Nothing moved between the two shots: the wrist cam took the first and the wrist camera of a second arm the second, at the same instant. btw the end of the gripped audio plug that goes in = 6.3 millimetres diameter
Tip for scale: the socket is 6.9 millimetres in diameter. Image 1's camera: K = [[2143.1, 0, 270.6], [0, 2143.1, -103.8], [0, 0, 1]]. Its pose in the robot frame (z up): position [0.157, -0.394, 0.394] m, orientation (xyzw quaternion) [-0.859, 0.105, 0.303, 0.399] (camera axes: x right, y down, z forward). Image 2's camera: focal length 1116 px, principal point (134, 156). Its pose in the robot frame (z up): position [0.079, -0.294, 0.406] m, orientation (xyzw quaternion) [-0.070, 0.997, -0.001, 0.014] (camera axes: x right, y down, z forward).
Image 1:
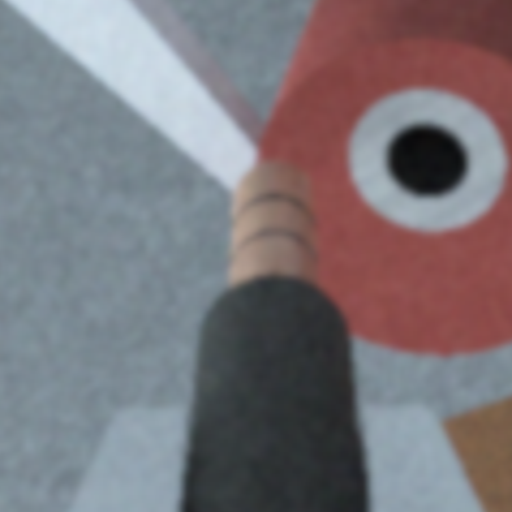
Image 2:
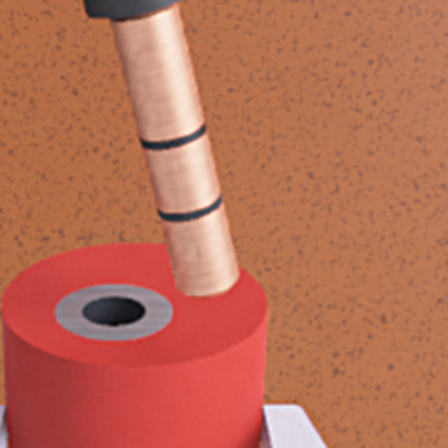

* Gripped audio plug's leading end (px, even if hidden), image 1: (274, 194)
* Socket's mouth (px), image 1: (426, 160)
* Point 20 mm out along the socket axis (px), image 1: (397, 287)
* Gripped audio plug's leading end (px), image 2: (209, 287)
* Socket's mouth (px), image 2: (114, 311)
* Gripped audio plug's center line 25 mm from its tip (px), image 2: (152, 52)
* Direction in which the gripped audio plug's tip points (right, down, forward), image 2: [0.23, 0.91, 0.36]
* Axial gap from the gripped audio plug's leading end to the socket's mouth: 6.0 mm
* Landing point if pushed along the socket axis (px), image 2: (208, 340)
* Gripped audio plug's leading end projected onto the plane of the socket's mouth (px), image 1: (286, 159)
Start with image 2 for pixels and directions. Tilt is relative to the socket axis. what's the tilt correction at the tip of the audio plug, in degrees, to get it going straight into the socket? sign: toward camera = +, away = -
+2°
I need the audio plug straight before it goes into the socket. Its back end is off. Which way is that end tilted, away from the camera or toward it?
Toward the camera.
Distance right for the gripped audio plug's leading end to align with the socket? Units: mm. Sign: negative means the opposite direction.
-9.8
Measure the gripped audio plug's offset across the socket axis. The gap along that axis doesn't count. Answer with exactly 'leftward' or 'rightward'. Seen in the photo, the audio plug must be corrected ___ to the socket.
leftward
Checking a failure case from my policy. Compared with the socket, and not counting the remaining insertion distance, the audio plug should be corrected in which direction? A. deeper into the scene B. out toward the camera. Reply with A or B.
A
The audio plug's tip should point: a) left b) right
a
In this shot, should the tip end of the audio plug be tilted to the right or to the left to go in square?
It should be tilted to the left.
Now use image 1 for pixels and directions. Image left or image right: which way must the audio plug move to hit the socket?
Image right
